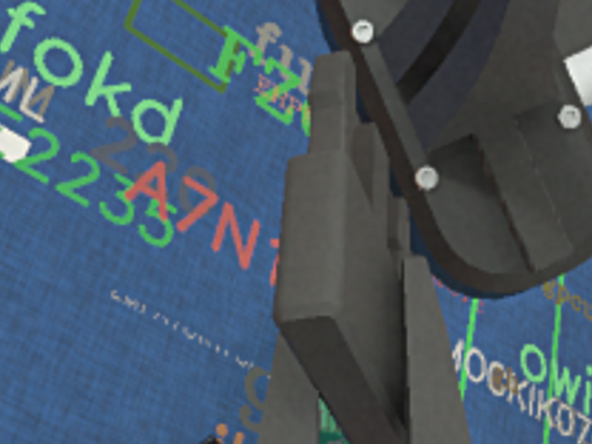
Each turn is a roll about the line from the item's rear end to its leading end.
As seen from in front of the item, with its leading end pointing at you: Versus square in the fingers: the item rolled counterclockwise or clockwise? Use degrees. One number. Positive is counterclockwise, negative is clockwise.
-17
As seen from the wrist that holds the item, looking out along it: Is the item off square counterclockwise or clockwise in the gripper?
Counterclockwise
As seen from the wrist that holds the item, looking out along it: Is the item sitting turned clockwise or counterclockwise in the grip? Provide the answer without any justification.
Counterclockwise
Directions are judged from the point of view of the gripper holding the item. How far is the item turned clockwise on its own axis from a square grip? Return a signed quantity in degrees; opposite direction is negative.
-17
